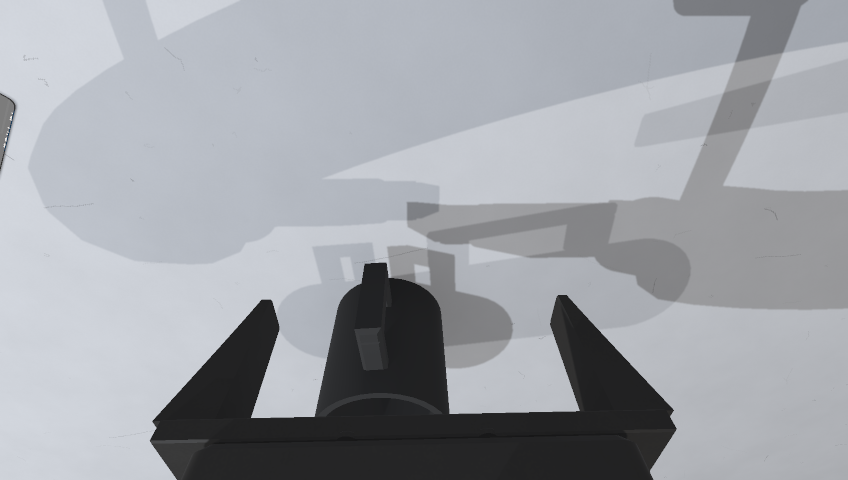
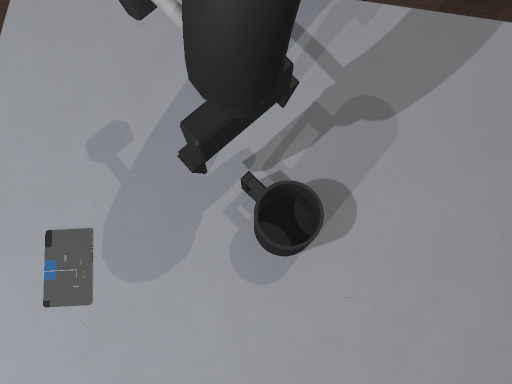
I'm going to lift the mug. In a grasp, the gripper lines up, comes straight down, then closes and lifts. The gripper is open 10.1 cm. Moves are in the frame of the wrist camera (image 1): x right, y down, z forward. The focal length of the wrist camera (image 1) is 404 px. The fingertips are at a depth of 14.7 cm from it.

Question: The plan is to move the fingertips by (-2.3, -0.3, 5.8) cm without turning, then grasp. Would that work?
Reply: Yes.

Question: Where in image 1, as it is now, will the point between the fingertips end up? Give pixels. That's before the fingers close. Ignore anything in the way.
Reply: (372, 284)

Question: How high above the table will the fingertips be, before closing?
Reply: 3.7 cm
